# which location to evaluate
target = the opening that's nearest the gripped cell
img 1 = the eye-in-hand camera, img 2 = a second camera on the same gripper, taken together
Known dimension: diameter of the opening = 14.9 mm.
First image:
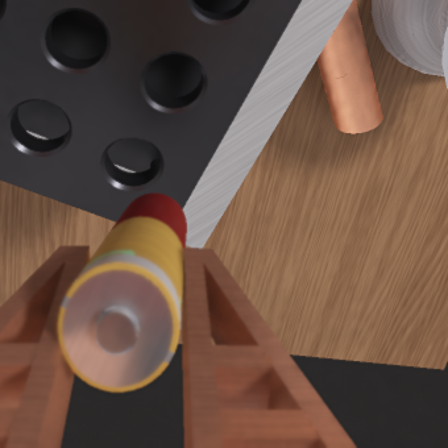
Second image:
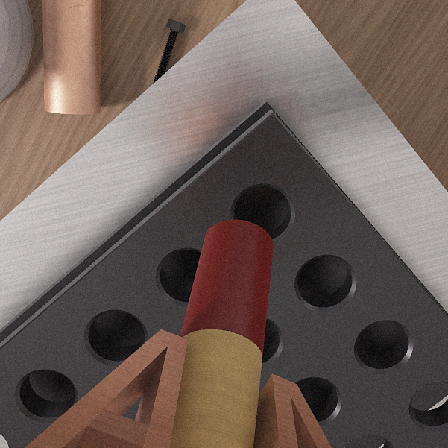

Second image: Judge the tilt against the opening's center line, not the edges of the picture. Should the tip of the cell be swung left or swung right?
It should be swung left.

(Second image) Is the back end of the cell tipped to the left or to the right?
left

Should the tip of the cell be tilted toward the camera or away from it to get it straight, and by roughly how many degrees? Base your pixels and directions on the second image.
Away from the camera, 25°

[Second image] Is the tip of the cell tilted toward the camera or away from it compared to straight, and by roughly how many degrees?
Toward the camera, 25°

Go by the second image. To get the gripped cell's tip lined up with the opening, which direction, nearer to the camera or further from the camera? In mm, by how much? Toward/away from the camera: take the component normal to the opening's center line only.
2.8 mm further

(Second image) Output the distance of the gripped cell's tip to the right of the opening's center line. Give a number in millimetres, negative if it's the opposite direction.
-5.9

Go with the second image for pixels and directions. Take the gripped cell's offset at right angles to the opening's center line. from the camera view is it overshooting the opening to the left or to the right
to the left
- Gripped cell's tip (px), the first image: [154, 226]
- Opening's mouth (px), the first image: [132, 164]
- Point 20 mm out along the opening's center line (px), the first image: [125, 214]
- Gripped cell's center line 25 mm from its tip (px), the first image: [141, 261]
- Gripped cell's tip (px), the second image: [239, 242]
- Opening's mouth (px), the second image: [262, 215]
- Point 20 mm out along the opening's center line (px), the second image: [267, 244]
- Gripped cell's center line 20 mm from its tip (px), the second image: [224, 329]
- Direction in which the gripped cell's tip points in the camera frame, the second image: [0.09, -0.62, 0.78]
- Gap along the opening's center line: 24.5 mm
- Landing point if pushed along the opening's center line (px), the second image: [238, 206]
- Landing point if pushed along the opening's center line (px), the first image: [157, 163]

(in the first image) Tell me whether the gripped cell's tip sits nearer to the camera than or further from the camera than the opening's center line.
Nearer
